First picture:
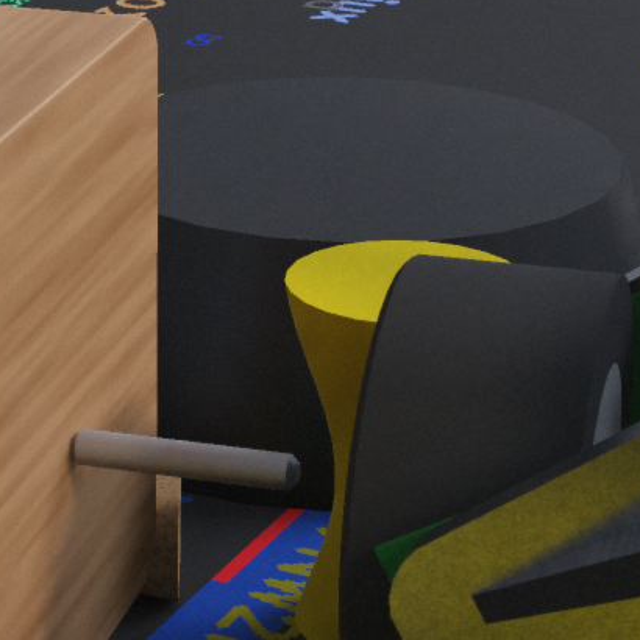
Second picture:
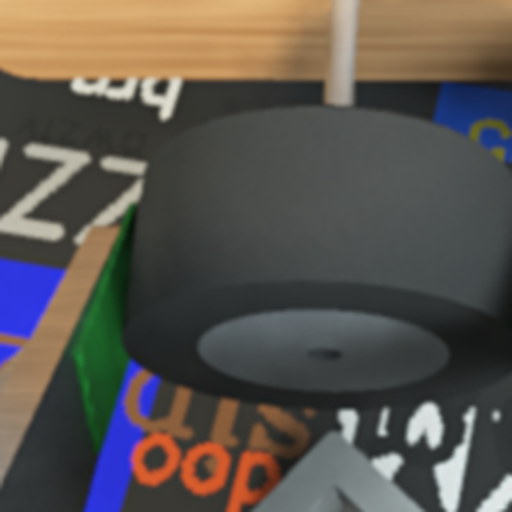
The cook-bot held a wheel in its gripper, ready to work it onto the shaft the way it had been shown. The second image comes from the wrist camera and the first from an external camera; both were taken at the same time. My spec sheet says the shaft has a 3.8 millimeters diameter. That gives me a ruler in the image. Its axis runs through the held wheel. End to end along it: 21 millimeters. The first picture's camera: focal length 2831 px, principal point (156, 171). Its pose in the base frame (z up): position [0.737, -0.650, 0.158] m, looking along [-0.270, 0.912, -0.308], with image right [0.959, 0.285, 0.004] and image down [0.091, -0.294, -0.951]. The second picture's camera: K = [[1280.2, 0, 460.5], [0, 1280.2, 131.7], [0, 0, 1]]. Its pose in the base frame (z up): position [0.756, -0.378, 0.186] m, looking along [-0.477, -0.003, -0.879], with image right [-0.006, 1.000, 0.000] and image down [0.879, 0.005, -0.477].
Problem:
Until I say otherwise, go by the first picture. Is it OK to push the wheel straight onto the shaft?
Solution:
Yes. It's lined up and straight, so push it straight on.
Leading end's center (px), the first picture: (388, 486)
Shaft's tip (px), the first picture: (298, 473)
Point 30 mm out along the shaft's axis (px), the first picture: (596, 510)
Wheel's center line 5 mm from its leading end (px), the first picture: (437, 492)
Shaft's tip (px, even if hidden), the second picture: (336, 127)
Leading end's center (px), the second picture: (333, 192)
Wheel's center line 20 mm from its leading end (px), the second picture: (325, 345)
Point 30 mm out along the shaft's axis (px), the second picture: (323, 350)
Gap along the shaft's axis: 9 mm
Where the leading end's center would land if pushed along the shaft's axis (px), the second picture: (337, 128)
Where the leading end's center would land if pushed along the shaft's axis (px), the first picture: (298, 475)
